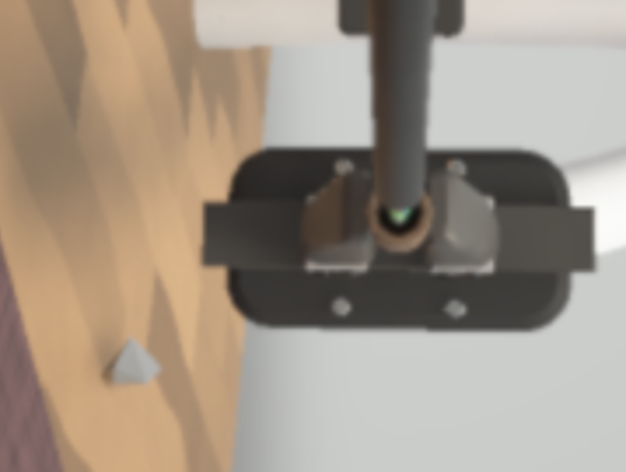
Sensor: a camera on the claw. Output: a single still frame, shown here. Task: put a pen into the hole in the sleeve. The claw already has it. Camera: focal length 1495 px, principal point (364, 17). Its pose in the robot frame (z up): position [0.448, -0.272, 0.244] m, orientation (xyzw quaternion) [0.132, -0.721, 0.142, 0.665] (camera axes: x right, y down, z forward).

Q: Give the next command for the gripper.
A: Swing the pen's tail end 12° down in the image, pivoting on its leading end. Shift the pen 3 mm up in the image. Then guide it straight in.
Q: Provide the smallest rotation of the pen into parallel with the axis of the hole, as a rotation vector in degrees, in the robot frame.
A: [-1, 0, 12]
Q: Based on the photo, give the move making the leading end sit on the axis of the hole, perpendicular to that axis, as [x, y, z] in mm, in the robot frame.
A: [0.6, -3.4, 0.1]
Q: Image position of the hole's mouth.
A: (398, 211)
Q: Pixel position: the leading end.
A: (398, 220)
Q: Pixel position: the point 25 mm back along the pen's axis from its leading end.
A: (399, 179)
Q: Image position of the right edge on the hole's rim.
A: (422, 211)
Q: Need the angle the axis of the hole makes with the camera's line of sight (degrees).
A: 4
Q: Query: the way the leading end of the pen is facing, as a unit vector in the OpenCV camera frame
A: [0.02, 0.40, 0.92]
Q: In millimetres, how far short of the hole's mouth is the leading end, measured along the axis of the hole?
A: Can't tell exactly when looking along the axis: about 20 to 52 mm. A side view would settle it.
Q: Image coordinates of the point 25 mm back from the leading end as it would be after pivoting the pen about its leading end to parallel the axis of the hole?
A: (398, 210)
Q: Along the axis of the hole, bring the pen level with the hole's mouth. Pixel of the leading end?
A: (398, 228)
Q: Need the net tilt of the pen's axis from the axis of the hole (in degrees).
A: 12
